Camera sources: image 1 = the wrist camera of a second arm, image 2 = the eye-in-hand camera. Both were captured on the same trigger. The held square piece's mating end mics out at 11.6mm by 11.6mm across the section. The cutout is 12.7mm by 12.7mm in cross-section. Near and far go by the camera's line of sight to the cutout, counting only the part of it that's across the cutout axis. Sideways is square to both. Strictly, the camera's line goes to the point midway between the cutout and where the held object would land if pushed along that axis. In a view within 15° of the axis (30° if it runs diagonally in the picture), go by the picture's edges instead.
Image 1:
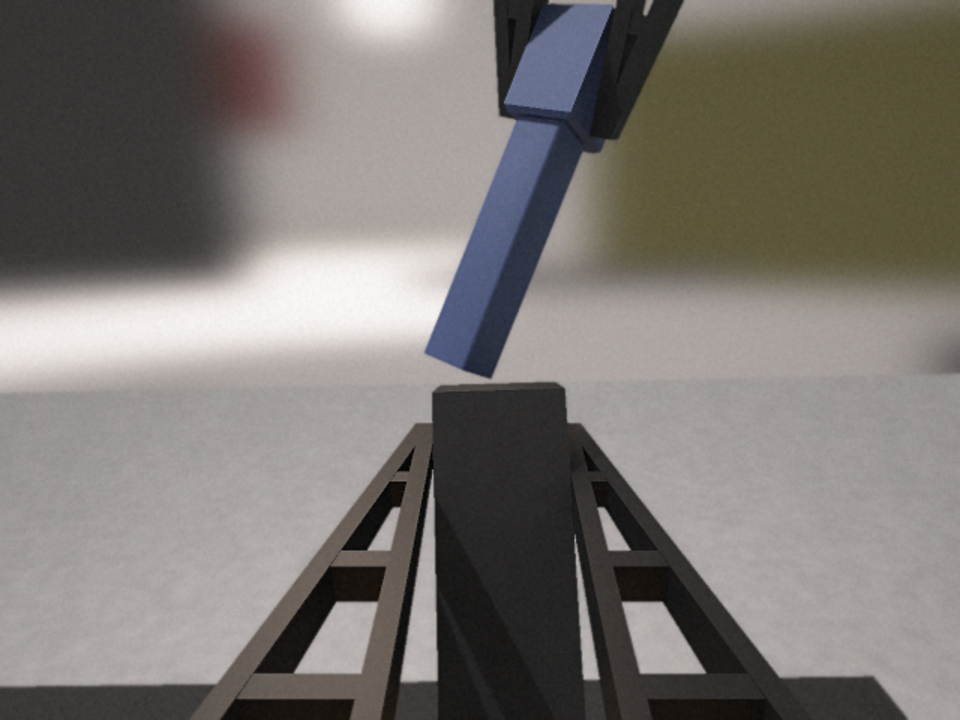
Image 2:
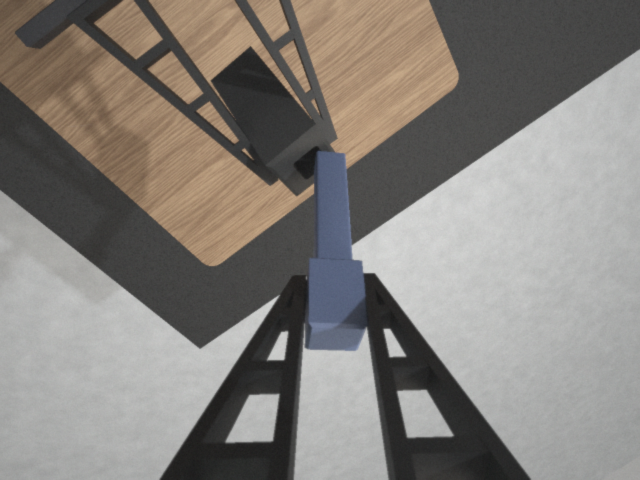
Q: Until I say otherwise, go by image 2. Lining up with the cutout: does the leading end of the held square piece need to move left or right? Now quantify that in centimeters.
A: left, 0.58 cm

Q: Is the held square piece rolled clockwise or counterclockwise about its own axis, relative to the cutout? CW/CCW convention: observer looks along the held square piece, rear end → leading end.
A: clockwise

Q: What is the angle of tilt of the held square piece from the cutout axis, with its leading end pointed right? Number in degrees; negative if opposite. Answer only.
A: 23

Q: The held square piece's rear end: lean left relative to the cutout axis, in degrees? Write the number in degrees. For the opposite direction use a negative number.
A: 23

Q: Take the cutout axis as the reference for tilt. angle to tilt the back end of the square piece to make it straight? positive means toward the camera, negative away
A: -14°

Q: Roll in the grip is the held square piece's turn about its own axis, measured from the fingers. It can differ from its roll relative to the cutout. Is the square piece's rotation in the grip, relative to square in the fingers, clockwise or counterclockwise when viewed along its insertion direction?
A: Clockwise

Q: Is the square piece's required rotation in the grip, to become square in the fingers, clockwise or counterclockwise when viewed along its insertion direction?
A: Counterclockwise

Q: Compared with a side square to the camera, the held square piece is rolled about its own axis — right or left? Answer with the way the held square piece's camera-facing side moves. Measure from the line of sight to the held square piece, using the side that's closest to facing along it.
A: right

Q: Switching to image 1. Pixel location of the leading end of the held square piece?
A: [457, 366]

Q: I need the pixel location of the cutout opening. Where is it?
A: [486, 392]

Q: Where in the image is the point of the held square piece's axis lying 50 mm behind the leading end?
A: [546, 144]

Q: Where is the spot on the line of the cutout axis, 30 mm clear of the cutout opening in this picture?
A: [481, 256]

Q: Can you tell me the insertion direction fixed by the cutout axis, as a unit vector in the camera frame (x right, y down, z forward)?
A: [0.04, 0.98, -0.19]

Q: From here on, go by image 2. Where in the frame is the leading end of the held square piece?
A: [329, 163]

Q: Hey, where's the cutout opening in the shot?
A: [311, 163]

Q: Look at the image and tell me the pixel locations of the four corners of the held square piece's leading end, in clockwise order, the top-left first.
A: [316, 150], [345, 153], [341, 175], [313, 173]

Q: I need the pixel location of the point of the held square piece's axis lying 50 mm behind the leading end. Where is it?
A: [332, 265]

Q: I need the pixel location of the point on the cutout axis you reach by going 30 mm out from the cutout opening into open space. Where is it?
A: [347, 211]

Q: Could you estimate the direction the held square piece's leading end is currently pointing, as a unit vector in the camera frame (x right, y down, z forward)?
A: [-0.02, -0.78, 0.62]

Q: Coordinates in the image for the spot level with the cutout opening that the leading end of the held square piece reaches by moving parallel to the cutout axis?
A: [322, 154]

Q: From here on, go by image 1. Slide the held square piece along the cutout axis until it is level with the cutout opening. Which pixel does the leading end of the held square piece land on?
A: [458, 394]

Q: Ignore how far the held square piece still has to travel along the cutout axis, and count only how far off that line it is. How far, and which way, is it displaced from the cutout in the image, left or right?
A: 5.8 mm left

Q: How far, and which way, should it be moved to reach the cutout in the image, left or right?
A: 5.8 mm right
